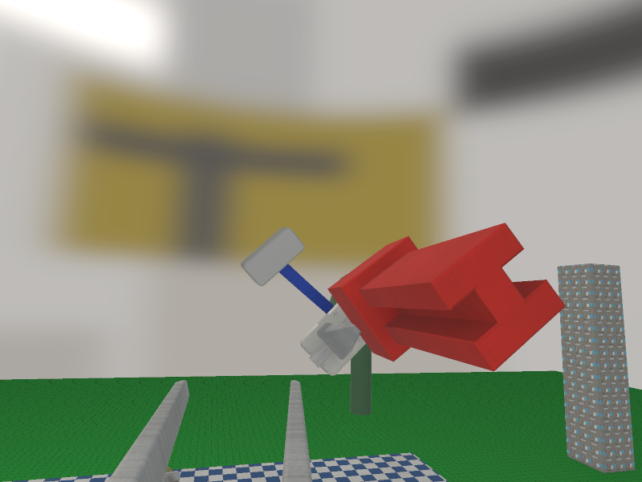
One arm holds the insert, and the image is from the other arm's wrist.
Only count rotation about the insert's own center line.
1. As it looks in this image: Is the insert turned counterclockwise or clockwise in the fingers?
Clockwise
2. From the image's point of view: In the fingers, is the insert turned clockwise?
Yes
